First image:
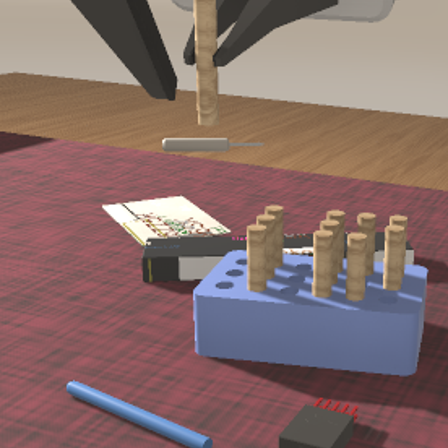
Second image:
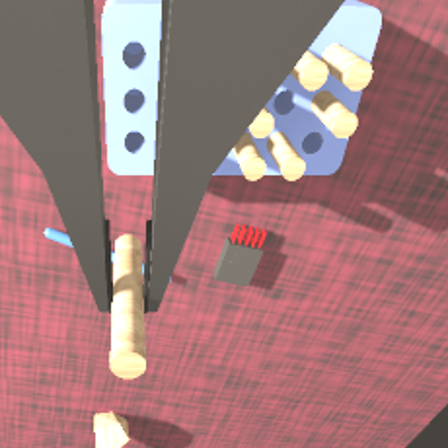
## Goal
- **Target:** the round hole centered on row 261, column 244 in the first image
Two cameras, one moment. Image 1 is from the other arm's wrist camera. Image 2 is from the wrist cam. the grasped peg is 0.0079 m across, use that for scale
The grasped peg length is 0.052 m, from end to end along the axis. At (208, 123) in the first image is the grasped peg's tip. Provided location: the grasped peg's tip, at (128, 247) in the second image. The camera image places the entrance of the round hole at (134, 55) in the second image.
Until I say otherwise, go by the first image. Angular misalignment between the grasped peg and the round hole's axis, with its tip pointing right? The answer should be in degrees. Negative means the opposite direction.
0
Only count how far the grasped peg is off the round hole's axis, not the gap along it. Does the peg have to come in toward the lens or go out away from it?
out
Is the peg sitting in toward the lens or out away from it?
in
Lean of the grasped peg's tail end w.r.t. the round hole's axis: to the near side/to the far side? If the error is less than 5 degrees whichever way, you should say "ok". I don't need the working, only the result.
ok
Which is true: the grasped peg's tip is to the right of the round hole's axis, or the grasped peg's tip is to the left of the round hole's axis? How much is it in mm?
left, 13.4 mm
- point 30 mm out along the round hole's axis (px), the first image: (243, 198)
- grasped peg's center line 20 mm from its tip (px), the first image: (207, 70)
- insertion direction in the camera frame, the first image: [-0.05, 0.95, 0.32]
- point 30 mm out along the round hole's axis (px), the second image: (135, 77)
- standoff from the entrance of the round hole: 69.6 mm
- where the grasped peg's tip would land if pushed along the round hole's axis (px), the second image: (128, 159)
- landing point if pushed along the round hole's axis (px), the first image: (213, 290)
